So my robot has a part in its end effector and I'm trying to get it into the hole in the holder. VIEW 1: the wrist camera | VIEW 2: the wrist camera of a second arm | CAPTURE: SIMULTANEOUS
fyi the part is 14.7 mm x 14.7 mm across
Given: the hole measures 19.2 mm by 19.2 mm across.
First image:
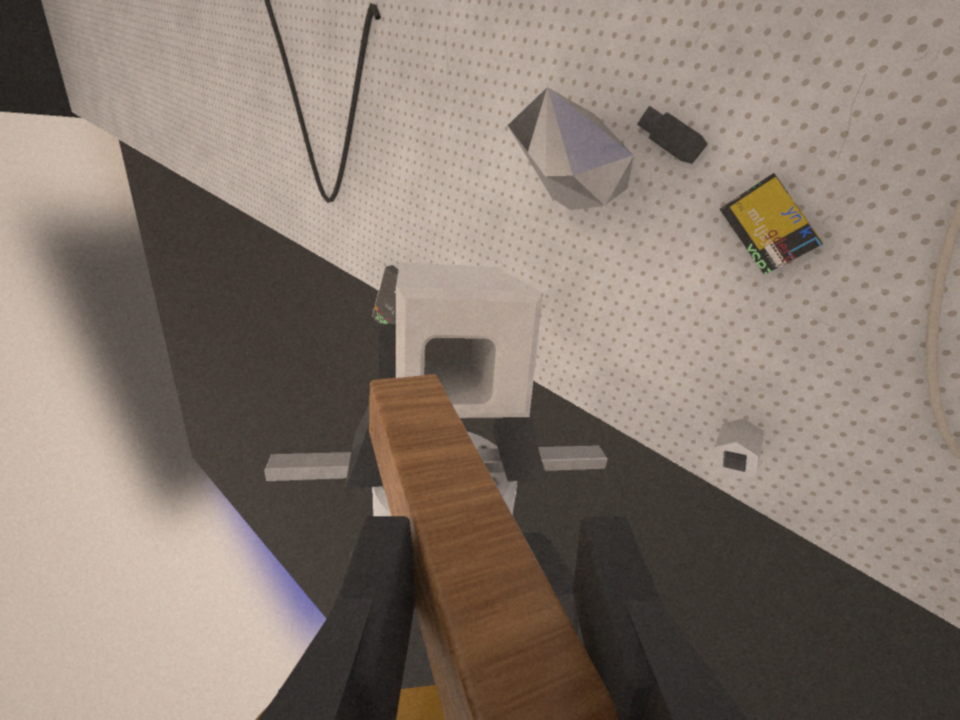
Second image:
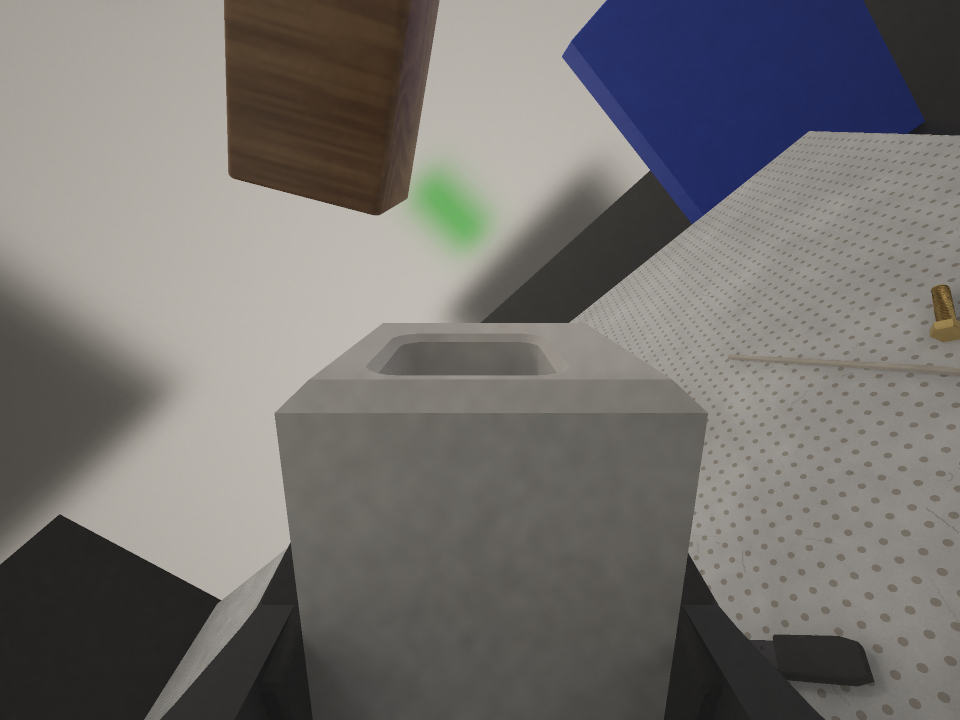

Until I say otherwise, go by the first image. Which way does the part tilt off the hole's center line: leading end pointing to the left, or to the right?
Left
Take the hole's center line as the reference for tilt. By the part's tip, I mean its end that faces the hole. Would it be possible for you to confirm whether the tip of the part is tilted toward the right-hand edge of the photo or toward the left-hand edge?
It is tilted toward the left-hand edge.
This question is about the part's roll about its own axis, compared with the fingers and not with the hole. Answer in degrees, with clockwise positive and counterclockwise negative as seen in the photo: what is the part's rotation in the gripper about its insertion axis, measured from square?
+10°
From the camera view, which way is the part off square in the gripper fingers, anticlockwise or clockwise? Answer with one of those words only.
clockwise
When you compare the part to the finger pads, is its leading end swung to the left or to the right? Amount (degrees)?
Left, 23°
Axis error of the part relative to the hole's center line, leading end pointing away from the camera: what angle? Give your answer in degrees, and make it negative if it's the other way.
-16
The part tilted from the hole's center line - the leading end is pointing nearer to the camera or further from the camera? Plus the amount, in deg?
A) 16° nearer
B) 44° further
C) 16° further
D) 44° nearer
A
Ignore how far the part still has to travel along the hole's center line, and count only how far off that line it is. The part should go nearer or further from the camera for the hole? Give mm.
Further, 2.3 mm.
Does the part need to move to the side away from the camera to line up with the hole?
Yes
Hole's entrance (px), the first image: (460, 373)
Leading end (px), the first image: (402, 403)
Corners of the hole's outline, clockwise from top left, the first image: (425, 338), (497, 339), (492, 405), (423, 406)
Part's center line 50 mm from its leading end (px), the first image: (493, 636)
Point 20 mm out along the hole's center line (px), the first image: (470, 404)
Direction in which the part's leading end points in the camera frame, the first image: [-0.37, -0.51, 0.78]
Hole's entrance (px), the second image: (468, 350)
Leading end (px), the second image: (330, 189)
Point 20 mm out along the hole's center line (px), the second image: (467, 172)
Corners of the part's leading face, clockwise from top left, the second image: (224, 176), (293, 168), (408, 199), (379, 217)
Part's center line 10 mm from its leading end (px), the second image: (339, 84)
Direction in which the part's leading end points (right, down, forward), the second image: [-0.24, 0.86, 0.45]
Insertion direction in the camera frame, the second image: [0.00, 0.97, 0.24]
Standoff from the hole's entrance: 18.2 mm
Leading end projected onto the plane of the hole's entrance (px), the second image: (343, 351)
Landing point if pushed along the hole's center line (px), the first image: (403, 374)
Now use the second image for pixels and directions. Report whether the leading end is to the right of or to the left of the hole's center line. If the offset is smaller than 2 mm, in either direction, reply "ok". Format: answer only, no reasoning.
Left
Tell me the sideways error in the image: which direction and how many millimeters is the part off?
Left, 14.9 mm
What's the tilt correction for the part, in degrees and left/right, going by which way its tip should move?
11° right
